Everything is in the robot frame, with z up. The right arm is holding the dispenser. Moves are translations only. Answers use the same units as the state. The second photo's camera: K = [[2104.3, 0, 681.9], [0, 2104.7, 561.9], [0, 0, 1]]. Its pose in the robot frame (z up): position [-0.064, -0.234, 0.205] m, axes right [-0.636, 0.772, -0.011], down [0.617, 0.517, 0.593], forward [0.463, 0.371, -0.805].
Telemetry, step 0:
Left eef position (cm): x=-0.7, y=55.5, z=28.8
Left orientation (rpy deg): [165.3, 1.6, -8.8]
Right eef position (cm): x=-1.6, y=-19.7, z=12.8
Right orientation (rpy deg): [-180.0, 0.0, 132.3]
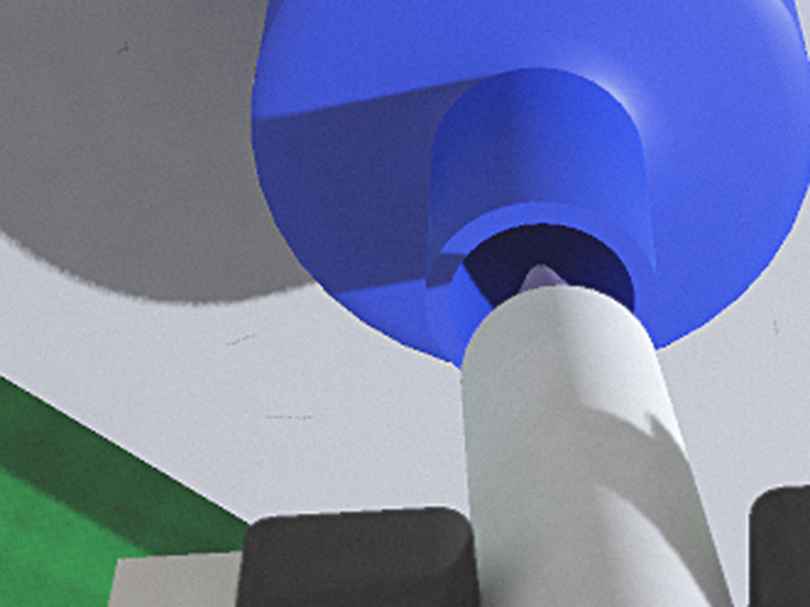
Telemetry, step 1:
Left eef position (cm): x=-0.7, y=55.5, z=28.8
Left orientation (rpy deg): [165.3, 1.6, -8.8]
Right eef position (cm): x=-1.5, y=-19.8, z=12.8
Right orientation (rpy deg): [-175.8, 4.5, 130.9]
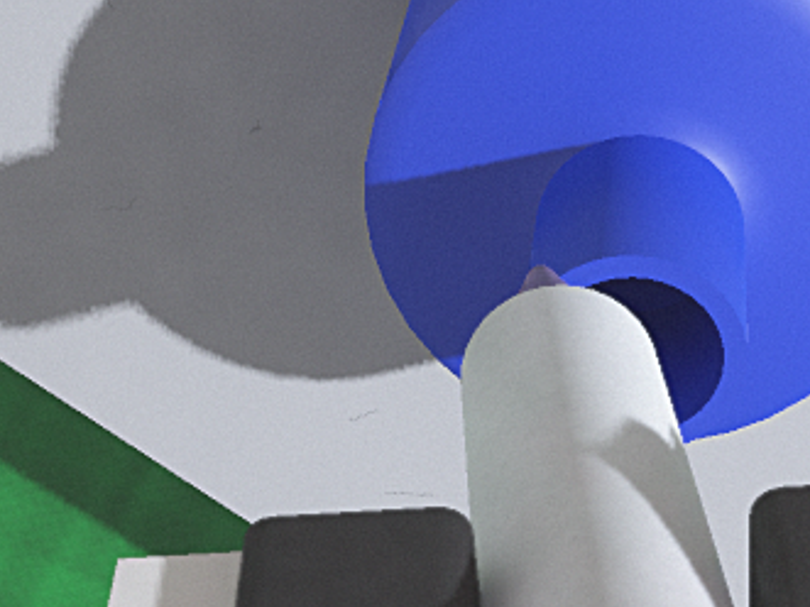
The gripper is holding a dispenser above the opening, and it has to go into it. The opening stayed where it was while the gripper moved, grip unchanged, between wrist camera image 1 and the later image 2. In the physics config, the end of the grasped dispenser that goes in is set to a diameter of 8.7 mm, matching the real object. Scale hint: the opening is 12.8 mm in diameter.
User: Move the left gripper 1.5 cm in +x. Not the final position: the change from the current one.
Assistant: x=1.5, y=0.0, z=0.0
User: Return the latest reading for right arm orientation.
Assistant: [-175.8, 4.5, 130.9]
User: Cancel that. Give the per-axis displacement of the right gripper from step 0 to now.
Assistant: x=0.1, y=-0.1, z=0.0
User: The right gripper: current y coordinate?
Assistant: -19.8
